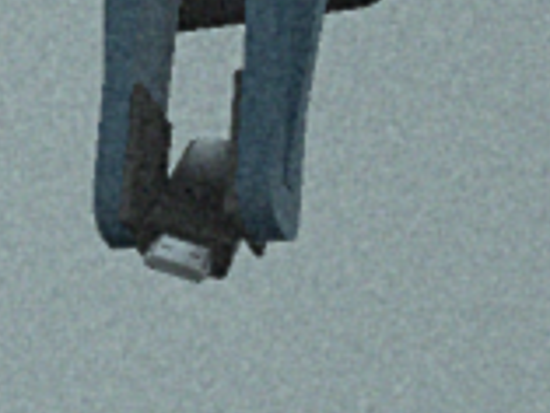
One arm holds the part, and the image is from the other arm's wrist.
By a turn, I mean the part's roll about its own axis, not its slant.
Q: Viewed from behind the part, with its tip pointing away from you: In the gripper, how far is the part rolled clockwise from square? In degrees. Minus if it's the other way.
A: -25.6
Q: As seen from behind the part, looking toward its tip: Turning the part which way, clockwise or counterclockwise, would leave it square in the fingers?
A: Clockwise
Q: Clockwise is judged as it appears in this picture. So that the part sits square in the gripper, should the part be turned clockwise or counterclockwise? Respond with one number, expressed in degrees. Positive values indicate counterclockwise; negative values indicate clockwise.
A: 25.6
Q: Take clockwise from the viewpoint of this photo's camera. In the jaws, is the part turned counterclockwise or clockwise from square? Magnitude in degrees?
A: Clockwise, 25.6°
